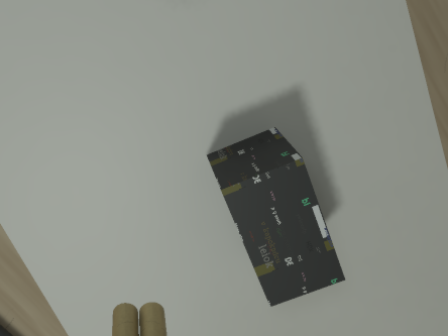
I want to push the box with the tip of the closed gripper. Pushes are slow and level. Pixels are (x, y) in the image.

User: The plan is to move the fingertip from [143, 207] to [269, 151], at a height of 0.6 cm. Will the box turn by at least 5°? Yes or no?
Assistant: Yes
